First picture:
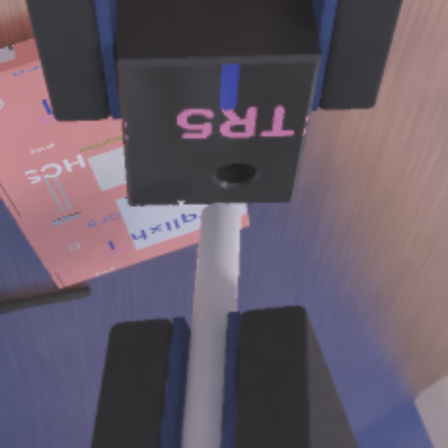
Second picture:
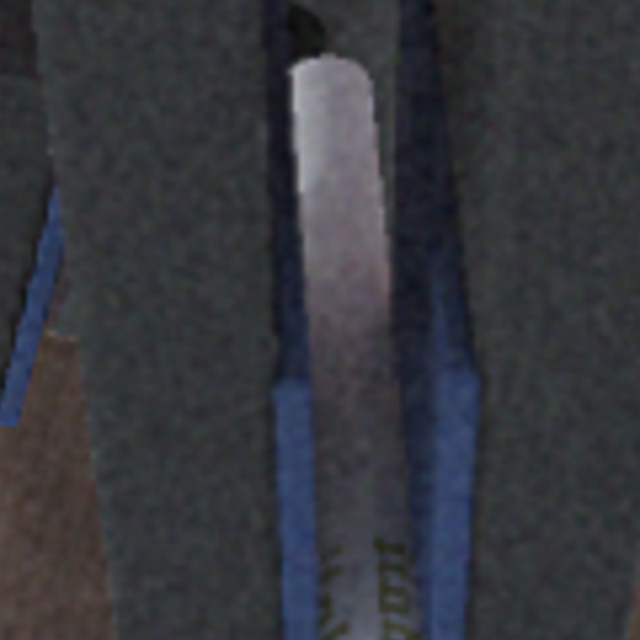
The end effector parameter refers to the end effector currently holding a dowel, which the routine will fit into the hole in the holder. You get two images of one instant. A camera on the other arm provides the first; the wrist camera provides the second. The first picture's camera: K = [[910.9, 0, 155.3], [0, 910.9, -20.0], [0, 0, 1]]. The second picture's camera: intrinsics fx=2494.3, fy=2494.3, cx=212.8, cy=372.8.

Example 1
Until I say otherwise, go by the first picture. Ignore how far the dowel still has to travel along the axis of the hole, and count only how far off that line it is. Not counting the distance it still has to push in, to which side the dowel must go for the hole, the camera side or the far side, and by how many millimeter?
To the camera side, 0.9 mm.
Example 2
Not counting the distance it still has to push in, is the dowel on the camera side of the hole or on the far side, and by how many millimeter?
On the far side, 0.9 mm.
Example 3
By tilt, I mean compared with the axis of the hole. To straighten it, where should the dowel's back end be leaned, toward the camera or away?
It should be leaned away from the camera.
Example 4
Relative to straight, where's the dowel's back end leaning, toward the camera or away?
It's leaning toward the camera.
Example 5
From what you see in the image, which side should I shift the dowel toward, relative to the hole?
The right
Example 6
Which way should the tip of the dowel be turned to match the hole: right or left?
Left
